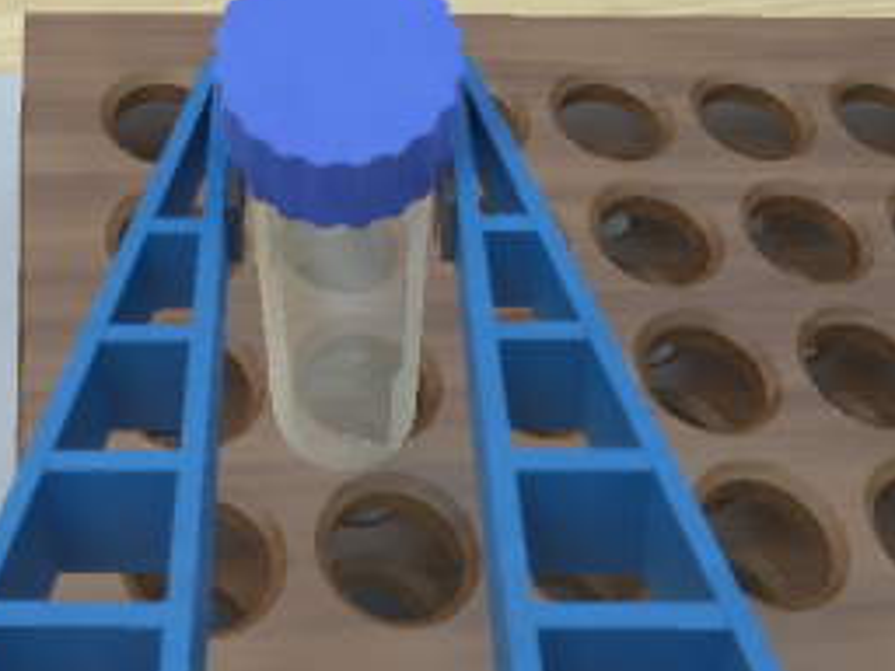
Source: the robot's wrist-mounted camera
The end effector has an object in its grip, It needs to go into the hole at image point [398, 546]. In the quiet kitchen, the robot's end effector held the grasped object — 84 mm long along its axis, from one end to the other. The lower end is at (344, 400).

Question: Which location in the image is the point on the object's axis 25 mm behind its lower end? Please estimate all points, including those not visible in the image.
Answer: (342, 320)
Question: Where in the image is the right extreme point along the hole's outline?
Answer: (465, 568)
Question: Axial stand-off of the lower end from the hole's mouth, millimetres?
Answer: 26.5 mm
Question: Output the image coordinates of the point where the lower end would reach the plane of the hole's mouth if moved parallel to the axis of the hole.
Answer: (317, 519)
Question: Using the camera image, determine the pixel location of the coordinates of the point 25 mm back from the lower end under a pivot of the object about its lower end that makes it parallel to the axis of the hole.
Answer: (372, 272)
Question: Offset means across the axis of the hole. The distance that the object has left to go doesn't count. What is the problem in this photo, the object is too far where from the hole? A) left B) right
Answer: A
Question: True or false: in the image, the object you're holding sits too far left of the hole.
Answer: True
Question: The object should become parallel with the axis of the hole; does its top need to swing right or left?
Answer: right
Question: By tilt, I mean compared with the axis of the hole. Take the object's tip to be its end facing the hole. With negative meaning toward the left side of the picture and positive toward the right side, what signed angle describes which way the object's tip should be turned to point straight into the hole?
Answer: -4°
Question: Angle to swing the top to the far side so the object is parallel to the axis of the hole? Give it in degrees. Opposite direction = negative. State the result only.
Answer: +16
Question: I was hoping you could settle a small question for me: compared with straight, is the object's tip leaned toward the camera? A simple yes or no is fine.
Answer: No
